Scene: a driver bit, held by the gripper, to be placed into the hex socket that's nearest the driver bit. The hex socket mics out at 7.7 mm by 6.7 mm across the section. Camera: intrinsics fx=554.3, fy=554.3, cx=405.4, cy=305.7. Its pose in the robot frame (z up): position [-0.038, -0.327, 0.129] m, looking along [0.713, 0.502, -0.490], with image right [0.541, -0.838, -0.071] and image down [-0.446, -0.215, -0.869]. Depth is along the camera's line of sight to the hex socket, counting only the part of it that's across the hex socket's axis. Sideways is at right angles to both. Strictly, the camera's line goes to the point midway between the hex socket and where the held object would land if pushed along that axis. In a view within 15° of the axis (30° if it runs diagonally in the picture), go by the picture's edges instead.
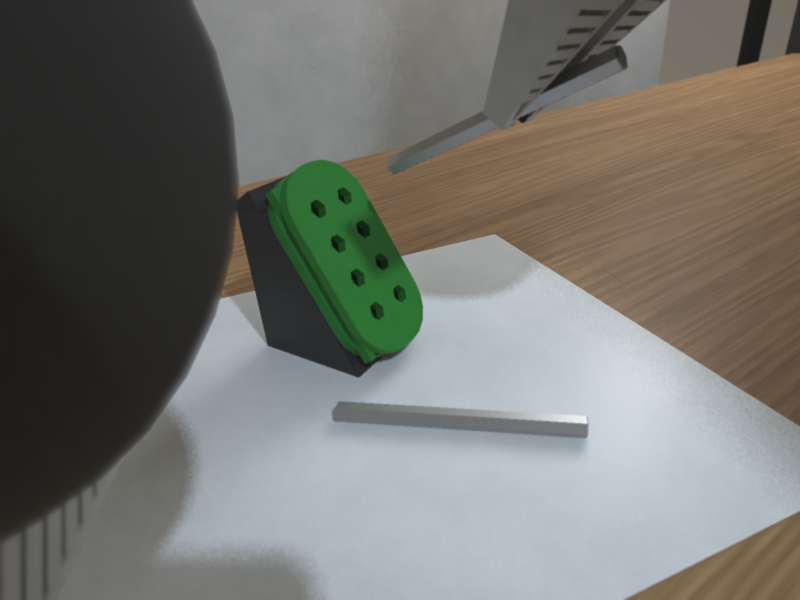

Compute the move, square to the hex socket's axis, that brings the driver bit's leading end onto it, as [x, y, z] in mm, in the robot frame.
[0.0, 0.0, 0.0]
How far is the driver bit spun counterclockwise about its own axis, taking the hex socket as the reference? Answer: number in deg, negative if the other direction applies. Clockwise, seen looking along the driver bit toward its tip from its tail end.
-4
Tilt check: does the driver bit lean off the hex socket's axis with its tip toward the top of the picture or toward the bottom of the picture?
up
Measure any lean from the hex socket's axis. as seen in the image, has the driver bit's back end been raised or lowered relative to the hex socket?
it's been lowered.
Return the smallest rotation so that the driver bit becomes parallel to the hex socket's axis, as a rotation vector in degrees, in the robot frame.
[-5, 1, 1]
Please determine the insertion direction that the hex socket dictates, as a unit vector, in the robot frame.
[0.00, 0.86, -0.51]
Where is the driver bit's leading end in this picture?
(392, 165)
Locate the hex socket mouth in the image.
(344, 195)
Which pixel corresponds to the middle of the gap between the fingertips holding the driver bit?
(507, 117)
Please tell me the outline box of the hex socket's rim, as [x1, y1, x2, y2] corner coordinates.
[337, 187, 351, 204]
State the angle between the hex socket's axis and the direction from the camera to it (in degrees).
47
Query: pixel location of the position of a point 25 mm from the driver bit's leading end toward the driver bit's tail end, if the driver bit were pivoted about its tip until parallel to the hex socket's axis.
(443, 133)
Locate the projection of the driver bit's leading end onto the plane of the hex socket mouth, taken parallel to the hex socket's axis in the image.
(344, 196)
